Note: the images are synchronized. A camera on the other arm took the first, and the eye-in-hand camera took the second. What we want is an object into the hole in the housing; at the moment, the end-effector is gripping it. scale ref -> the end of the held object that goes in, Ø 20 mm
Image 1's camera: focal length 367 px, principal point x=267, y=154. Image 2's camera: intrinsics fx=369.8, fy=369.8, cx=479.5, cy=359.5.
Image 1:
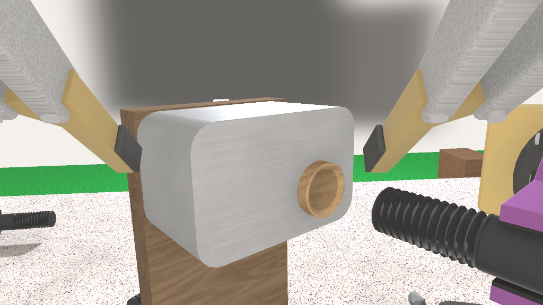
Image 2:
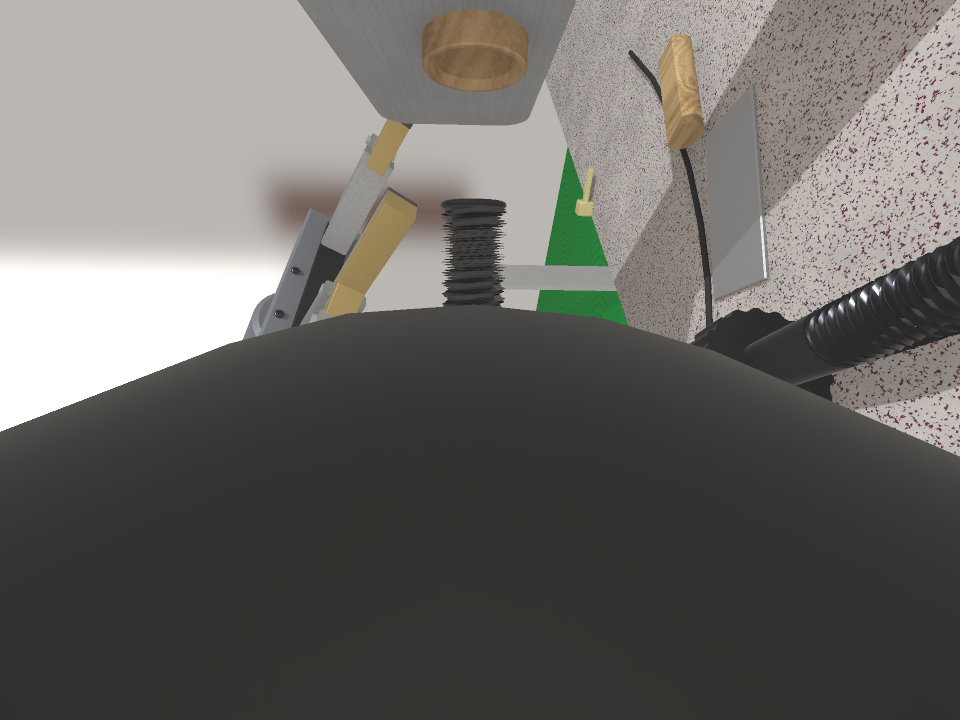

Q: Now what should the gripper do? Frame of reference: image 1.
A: It's lined up and straight, so push it straight in.
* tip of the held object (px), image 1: x=384, y=209
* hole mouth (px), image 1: x=326, y=190
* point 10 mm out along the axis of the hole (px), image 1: x=343, y=195
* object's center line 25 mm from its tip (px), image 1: x=444, y=228
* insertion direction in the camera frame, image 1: [-0.63, -0.16, 0.76]
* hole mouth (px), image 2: x=474, y=71
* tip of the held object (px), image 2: x=473, y=202
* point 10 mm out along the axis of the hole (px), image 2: x=474, y=114
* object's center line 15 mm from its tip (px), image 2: x=473, y=256
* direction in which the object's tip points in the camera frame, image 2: [0.01, -0.96, -0.29]
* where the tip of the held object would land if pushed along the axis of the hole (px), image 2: x=474, y=71
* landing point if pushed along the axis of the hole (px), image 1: x=326, y=190
